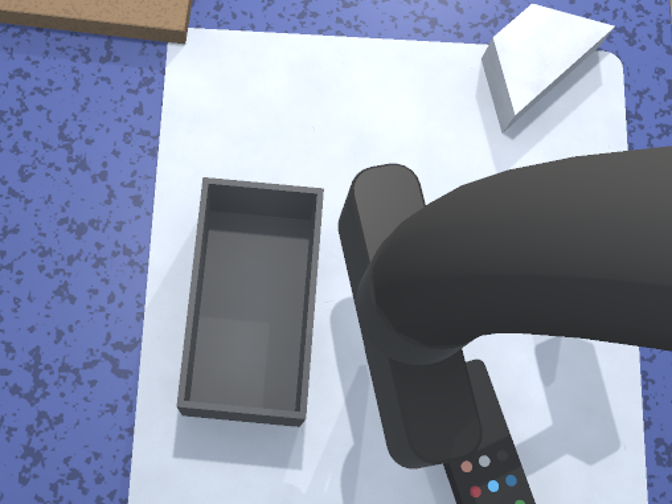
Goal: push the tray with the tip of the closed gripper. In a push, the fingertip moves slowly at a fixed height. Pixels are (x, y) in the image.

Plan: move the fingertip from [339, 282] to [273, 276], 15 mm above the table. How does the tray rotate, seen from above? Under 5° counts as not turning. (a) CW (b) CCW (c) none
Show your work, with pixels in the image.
In the image, it goes mostly left.
The center of mass is at [251, 306].
The push's line passes above the center of mass.
Pushing left, above the center of mass, turns it counterclockwise.
Answer: b
